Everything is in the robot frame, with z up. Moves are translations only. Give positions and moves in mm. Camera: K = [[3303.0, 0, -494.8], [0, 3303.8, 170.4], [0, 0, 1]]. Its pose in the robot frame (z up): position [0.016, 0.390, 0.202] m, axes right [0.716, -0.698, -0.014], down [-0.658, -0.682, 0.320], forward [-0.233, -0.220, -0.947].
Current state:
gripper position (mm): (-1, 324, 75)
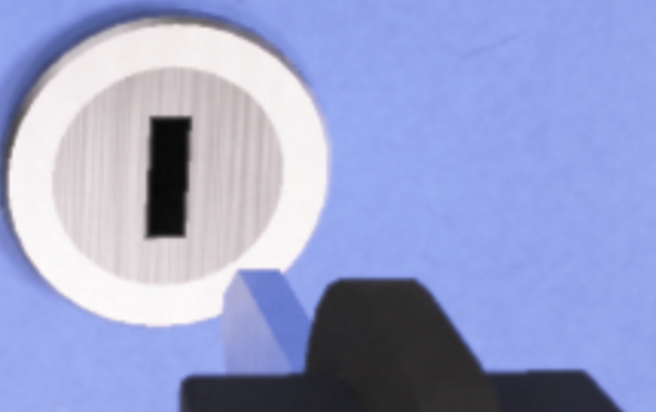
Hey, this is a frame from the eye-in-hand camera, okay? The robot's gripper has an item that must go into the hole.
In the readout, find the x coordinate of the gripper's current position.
-1
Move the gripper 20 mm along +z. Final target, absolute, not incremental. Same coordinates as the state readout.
(-1, 324, 95)
